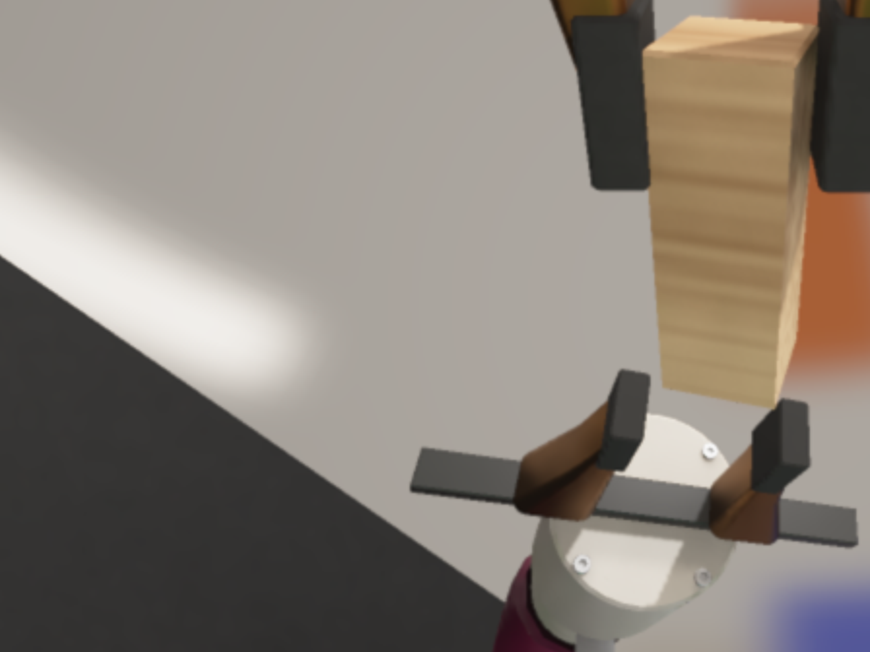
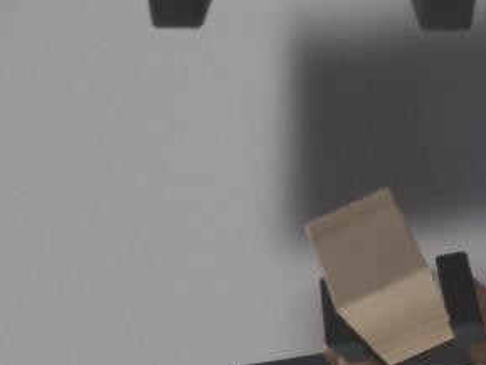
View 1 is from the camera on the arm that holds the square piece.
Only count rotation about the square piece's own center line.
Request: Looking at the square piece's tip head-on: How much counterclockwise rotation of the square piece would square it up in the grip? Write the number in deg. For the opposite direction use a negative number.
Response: -15
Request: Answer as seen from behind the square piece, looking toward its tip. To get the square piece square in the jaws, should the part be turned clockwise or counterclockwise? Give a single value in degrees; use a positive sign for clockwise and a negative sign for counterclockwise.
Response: -15
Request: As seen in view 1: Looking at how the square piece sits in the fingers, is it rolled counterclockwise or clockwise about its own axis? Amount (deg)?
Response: Clockwise, 15°
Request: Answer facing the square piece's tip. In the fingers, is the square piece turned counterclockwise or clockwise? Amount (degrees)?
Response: Counterclockwise, 15°
